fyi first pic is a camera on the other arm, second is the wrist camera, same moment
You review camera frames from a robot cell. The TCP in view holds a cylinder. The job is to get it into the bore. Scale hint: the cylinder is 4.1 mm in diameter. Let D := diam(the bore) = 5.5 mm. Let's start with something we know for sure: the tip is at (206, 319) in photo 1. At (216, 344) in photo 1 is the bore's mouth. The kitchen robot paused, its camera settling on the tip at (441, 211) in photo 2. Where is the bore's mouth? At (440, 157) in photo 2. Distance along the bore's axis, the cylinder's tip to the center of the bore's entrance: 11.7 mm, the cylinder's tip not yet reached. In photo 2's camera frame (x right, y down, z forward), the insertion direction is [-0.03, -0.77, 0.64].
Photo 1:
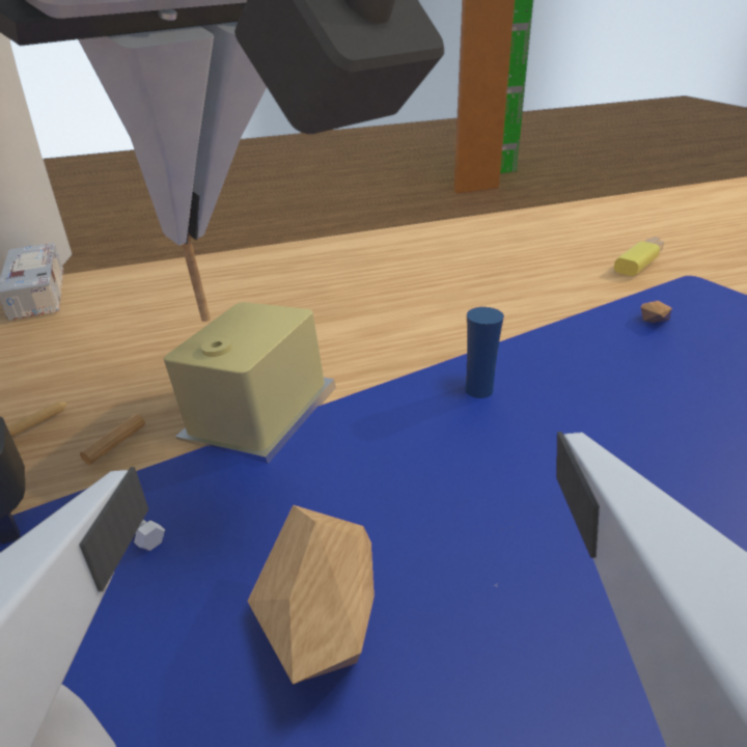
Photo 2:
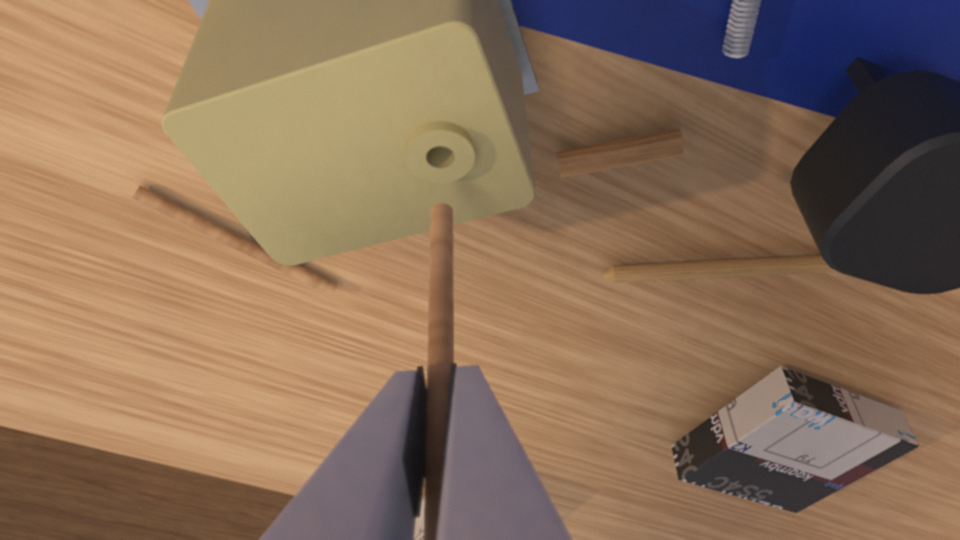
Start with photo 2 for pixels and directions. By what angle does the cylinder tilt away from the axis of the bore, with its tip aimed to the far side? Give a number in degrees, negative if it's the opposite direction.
1
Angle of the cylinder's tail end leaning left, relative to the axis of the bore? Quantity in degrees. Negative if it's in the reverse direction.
0
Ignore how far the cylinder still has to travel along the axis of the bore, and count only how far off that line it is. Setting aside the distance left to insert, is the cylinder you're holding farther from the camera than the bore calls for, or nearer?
Farther
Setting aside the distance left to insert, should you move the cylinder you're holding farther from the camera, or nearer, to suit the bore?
Nearer
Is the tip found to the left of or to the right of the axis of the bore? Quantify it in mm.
0.3 mm right
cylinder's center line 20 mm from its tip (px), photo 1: (194, 276)
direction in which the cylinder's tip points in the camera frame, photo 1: [0.09, 0.85, 0.52]
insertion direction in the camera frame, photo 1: [0.10, 0.85, 0.51]
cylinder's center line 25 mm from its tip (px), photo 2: (441, 323)
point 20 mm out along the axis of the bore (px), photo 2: (439, 235)
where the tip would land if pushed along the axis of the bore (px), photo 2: (441, 167)
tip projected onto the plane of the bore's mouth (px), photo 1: (212, 343)
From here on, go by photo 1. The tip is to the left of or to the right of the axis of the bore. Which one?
left
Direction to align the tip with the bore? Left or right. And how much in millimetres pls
1.4 mm right
